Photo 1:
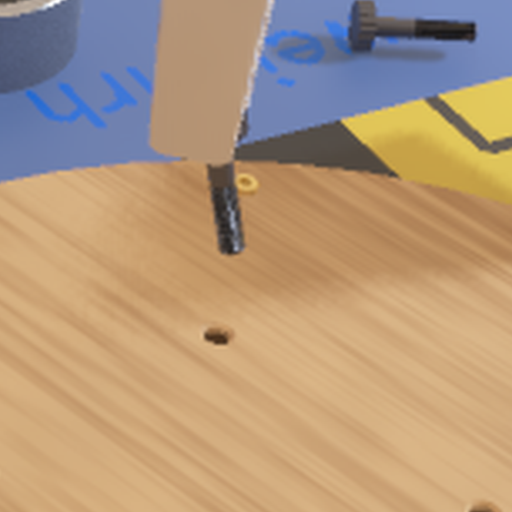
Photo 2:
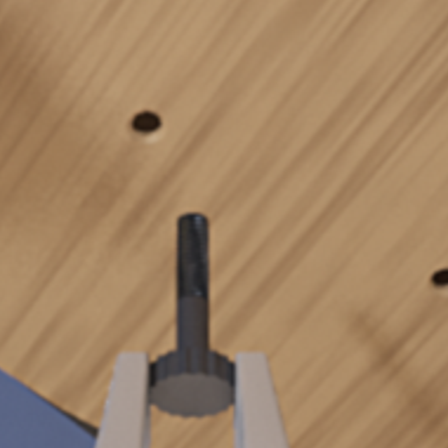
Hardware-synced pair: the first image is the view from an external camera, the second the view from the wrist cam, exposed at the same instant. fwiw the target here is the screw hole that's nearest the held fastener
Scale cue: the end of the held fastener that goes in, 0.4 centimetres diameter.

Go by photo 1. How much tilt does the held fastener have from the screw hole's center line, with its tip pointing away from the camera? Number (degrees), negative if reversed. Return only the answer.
-1
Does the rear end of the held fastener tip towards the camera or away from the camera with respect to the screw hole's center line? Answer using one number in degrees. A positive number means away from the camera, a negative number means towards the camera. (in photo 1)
1
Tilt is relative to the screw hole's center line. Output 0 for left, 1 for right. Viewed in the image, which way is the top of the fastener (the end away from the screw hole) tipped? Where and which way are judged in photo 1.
0
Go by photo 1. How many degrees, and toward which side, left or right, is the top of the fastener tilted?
16 degrees, left
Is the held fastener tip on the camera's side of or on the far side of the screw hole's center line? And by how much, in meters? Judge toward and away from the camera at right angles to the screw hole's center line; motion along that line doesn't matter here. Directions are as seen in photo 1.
0.0062 m to the camera's side
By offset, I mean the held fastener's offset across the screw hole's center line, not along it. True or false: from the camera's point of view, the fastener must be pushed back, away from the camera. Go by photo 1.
True
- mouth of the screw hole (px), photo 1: (217, 333)
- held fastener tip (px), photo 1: (232, 248)
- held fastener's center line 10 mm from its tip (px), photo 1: (223, 190)
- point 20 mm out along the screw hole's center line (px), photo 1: (237, 227)
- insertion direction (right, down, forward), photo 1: [-0.09, 0.79, 0.61]
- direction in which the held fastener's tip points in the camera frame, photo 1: [0.18, 0.82, 0.55]
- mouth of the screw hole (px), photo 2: (146, 126)
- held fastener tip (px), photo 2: (192, 220)
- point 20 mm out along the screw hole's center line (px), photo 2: (141, 218)
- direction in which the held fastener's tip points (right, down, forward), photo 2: [0.00, -0.69, 0.73]
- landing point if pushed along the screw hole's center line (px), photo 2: (192, 125)
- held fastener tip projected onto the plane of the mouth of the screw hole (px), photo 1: (211, 358)
